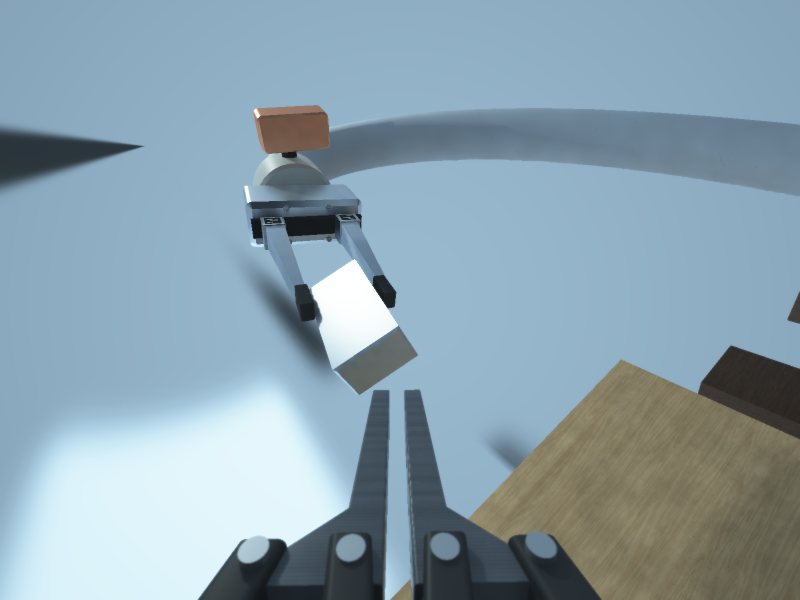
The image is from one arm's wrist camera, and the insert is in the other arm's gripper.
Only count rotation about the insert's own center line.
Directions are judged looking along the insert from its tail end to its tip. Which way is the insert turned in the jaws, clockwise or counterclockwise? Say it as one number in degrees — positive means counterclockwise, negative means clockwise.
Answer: -32
